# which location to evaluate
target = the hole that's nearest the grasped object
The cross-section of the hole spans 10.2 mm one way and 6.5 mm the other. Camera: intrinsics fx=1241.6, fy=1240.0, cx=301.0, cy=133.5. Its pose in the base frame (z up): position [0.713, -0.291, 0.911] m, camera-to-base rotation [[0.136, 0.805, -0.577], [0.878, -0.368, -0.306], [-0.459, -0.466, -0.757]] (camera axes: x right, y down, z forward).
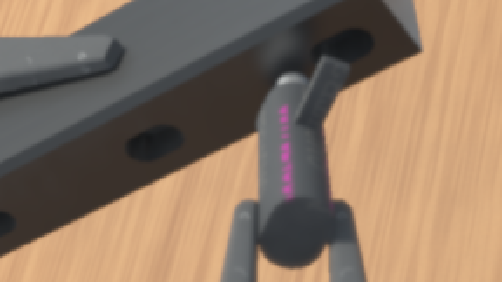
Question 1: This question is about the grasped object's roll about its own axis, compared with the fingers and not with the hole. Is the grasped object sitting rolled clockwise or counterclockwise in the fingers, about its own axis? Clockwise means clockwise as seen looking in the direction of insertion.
Clockwise
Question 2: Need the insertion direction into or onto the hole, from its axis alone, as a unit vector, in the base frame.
[-0.99, 0.00, -0.16]
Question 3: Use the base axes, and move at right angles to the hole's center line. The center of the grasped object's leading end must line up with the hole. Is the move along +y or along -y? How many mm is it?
+y, 10.5 mm
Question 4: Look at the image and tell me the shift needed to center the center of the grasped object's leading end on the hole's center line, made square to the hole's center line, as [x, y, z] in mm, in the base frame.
[-0.4, 10.5, 2.3]
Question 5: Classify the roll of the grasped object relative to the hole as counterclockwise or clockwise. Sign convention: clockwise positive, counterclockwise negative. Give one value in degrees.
-34.1
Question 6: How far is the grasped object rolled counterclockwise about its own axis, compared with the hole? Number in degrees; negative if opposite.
34.1
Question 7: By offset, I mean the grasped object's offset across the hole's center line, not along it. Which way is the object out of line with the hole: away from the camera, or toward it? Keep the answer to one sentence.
It is out of line away from the camera.
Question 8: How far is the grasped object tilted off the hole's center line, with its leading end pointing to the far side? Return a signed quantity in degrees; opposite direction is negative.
17.0
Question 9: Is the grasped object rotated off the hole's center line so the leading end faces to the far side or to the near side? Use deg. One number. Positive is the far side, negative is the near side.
17.0
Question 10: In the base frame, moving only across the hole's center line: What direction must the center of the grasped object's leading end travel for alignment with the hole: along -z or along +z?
+z
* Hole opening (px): (342, 49)
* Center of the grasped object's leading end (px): (288, 95)
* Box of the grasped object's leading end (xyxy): [269, 73, 307, 117]
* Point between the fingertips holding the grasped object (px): (293, 213)
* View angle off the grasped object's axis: 27.3 degrees
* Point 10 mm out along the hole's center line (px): (347, 96)
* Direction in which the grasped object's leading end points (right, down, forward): [-0.04, -0.48, 0.87]
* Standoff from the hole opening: 2.0 mm
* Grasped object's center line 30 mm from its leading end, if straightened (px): (300, 250)
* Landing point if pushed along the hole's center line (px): (287, 86)
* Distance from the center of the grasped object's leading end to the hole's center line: 10.8 mm
